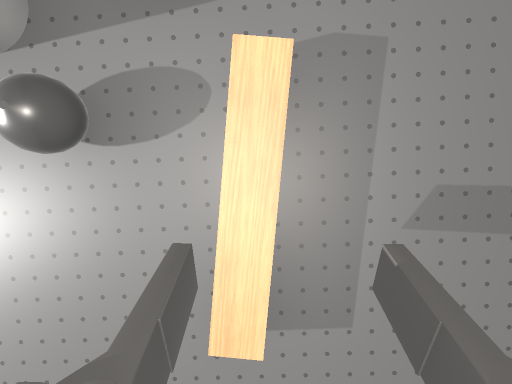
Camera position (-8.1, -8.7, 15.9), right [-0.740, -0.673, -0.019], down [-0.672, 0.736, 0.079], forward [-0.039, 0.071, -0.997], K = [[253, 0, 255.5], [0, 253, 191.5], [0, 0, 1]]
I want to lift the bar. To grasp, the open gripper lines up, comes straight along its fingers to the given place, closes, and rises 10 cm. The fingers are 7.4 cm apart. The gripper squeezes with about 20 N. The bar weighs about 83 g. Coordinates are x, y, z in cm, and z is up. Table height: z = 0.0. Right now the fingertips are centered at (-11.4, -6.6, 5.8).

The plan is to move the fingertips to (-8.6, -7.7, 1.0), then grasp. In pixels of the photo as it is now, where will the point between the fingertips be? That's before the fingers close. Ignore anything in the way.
(254, 191)

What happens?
It's held firmly, and lifts cleanly.

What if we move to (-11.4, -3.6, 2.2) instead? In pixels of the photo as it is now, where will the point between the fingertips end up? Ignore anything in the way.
(242, 281)

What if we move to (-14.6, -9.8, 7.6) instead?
(427, 281)
